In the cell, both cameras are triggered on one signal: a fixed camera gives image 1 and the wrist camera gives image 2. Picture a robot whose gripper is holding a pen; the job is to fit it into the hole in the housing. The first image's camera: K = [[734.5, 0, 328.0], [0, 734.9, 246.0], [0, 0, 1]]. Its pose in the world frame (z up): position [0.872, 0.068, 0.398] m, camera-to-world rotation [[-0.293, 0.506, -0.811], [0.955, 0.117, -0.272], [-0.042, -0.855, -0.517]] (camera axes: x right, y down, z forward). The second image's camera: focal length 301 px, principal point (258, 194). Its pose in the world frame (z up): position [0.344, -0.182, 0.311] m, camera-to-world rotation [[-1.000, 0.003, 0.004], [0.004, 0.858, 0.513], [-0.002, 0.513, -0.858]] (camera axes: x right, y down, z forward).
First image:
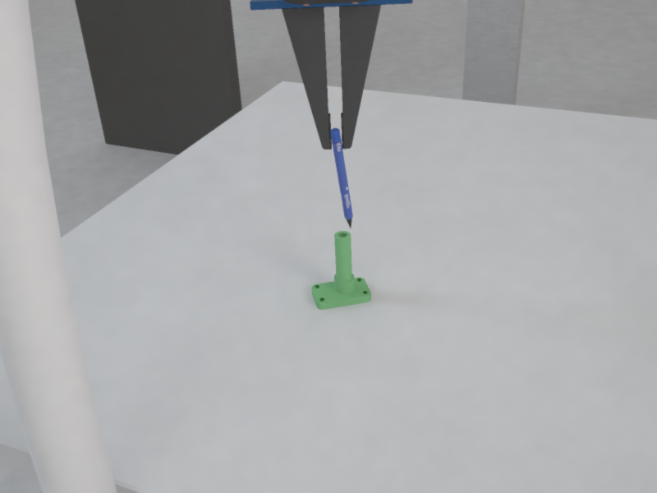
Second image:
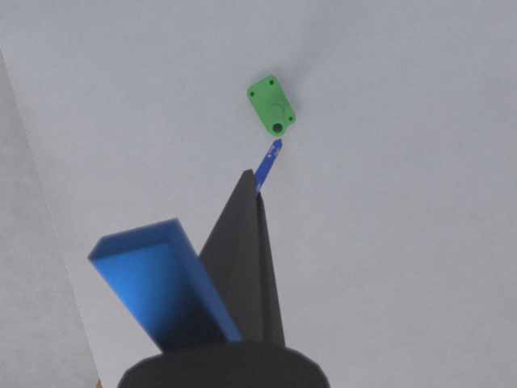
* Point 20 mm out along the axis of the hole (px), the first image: (341, 215)
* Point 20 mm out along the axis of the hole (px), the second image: (279, 136)
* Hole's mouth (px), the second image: (277, 128)
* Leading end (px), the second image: (280, 138)
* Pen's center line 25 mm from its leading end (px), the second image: (275, 149)
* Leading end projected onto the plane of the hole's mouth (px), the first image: (350, 234)
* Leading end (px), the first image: (350, 228)
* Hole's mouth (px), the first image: (342, 234)
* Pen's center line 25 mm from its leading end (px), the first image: (347, 206)
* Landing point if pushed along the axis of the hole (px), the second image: (280, 136)
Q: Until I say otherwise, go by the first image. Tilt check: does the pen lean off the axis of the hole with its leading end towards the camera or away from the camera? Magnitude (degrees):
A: 13° away
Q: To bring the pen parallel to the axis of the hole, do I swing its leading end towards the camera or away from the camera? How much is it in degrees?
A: 13° towards
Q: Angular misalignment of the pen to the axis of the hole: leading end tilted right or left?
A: Right
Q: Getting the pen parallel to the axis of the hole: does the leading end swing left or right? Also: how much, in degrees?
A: 6° left
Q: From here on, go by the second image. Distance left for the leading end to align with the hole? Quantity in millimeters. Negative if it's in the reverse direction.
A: 1.1
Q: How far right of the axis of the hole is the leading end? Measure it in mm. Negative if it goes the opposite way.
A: 1.1
